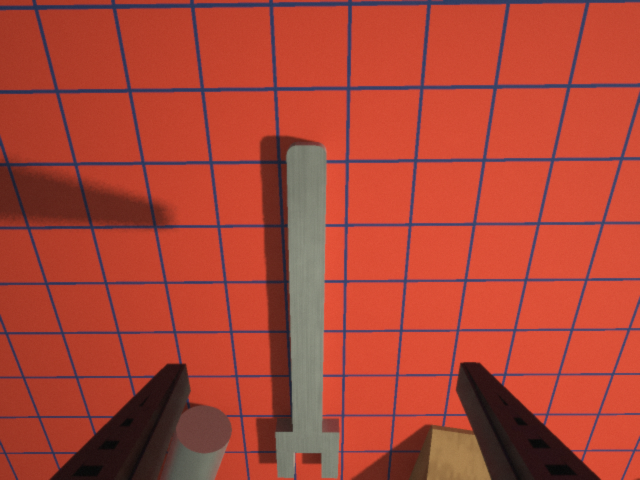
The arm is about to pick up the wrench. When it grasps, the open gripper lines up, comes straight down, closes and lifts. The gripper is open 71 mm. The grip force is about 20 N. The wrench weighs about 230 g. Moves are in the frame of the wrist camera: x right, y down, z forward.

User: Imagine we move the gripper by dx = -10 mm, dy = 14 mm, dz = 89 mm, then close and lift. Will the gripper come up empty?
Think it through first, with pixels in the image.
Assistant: Open fingertips: [229, 342] and [374, 341]
Their height above the table: 2 mm
Way in: clear.
The fingers overlap it by 7 mm from their tips.
Width at the pads: 15 mm
Once gripped, the pads press on it head-on.
Weight: about 230 g
Center of mass: [307, 352], 5 mm horizontally from the middle of where it's gripped
The pads can hold that.
Answer: No
